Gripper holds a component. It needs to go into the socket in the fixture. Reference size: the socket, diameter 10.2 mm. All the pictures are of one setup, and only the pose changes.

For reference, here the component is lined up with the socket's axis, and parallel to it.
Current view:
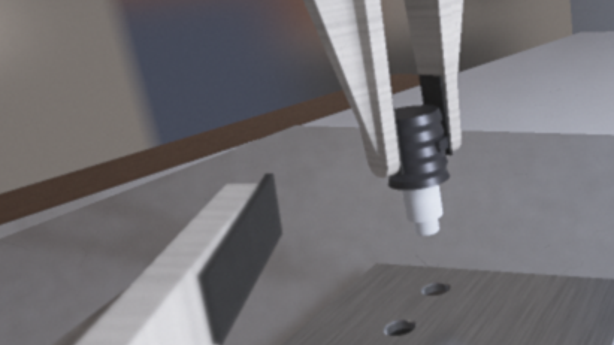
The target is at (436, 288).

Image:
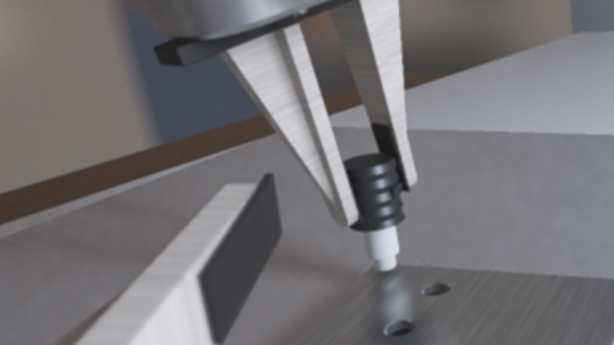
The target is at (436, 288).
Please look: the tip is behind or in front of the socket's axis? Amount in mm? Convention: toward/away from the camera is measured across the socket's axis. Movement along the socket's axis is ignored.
24 mm behind
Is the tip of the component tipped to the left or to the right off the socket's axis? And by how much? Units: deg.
0.0°
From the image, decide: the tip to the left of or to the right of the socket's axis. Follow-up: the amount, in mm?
18 mm left
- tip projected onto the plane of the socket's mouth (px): (386, 271)
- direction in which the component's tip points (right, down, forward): [0.11, 0.93, 0.34]

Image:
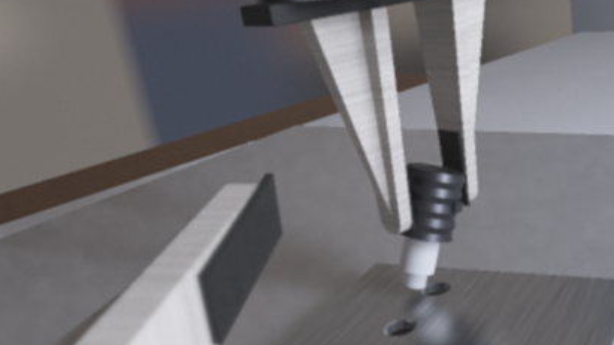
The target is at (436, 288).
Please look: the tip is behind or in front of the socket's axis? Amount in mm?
1 mm in front
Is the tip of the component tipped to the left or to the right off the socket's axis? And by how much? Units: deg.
19.5° left
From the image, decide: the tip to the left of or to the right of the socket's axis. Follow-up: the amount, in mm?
8 mm left
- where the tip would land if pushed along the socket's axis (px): (414, 293)
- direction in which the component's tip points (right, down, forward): [-0.20, 0.97, 0.15]

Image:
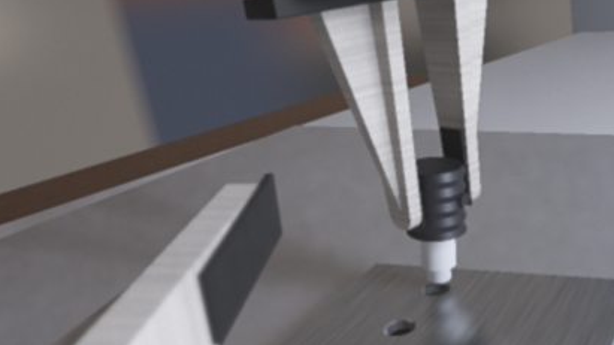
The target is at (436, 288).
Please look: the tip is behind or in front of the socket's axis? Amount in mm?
1 mm behind
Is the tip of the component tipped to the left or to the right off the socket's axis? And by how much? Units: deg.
5.3° left
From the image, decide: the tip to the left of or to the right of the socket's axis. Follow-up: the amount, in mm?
2 mm right
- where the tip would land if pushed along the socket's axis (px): (440, 287)
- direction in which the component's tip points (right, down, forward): [0.01, 0.93, 0.36]

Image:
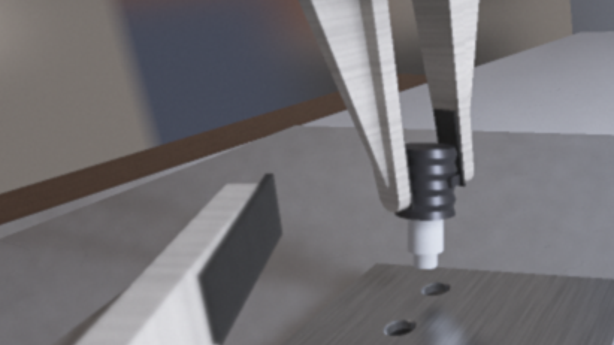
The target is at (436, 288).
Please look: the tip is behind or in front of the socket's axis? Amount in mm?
1 mm in front
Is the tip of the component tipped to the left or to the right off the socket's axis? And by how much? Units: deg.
9.0° left
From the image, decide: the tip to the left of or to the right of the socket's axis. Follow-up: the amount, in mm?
3 mm left
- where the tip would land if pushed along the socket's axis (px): (428, 291)
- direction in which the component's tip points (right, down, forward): [-0.03, 0.98, 0.21]

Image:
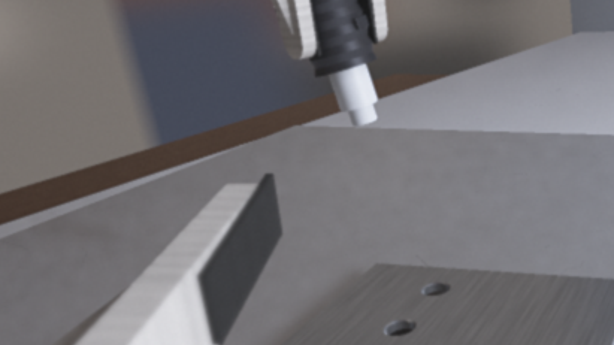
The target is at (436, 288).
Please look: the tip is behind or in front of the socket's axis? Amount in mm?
7 mm behind
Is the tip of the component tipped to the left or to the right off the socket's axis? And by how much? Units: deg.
8.6° right
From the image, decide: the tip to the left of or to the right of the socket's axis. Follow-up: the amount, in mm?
15 mm left
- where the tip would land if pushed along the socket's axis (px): (394, 288)
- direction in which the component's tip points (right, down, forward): [0.27, 0.92, 0.30]

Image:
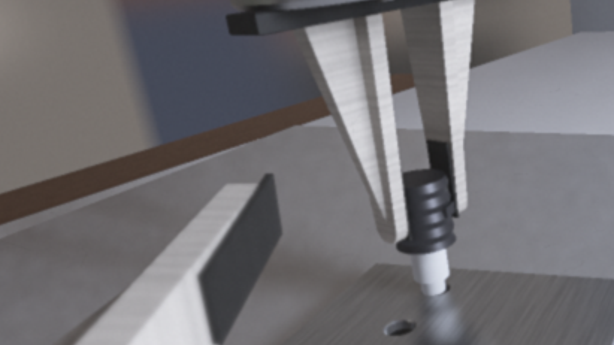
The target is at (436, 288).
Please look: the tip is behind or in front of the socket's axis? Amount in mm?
1 mm in front
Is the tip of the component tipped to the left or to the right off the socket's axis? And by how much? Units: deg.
0.0°
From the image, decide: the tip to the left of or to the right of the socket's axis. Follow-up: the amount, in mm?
1 mm left
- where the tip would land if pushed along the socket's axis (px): (433, 290)
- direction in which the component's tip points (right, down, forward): [0.11, 0.93, 0.34]
